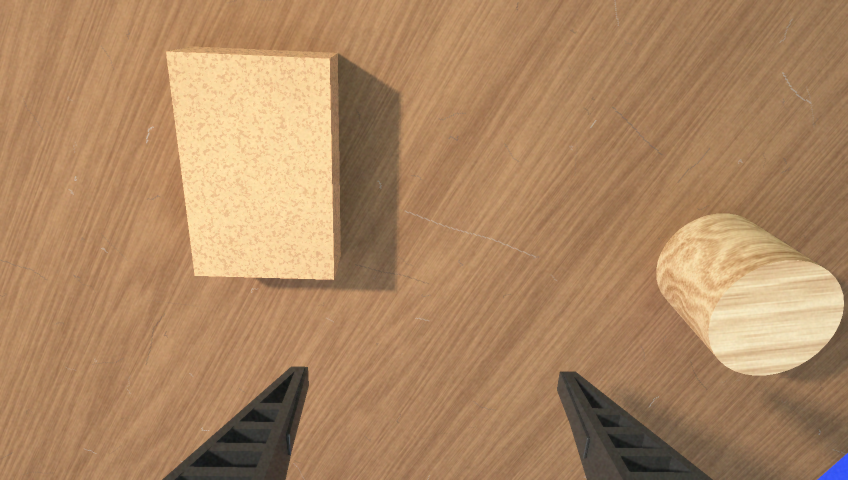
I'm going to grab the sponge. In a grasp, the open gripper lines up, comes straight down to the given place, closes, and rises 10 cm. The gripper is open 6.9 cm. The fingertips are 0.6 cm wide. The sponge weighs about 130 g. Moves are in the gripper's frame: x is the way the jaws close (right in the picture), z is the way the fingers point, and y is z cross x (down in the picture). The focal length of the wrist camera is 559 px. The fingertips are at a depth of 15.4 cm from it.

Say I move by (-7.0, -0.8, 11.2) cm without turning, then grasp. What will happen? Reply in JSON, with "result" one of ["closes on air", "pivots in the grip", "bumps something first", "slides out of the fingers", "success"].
{"result": "success"}
